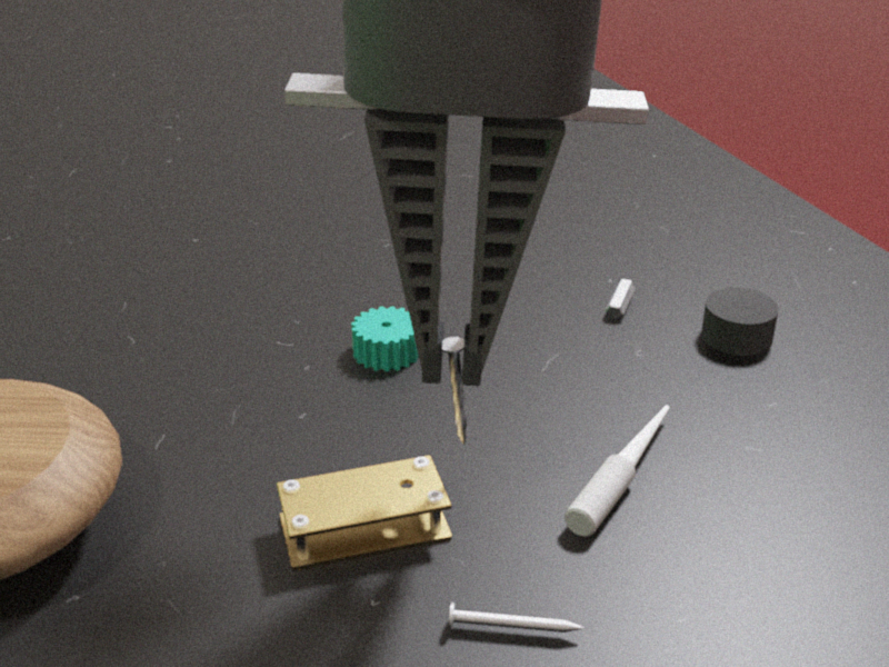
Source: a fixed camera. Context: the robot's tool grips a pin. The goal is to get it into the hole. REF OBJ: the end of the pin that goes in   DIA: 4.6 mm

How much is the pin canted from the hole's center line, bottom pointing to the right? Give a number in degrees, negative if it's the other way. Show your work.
Bottom at [463, 444]
50 mm back along its center line: [452, 344]
If it were straight, that would be at [464, 344]
The difference has a component of 11.5 px to the left
At about 2.53 px/mm, that's 11.5 / 2.53 = 4.5 mm
Its tail end leans asin(4.5 / 50) = 5° that way, so its bottom points to the right
Answer: 5

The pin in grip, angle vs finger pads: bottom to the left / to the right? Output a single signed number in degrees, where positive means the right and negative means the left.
8

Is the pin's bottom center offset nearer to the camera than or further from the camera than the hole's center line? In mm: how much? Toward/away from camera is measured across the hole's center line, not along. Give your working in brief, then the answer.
Bottom at [463, 444], hole at [406, 484]
Gap along the axis ≈ 14.3 mm
Pushed straight in, it lands at [463, 470]
Its miss has a component of 12.4 px further from the camera
Scale that way ≈ 1.52 px/mm
Offset = 12.4 / 1.52 = 8.2 mm
Answer: further, 8.2 mm
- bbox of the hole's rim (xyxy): [399, 479, 414, 488]
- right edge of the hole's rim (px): [414, 483]
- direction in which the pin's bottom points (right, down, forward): [0.09, 0.84, 0.53]
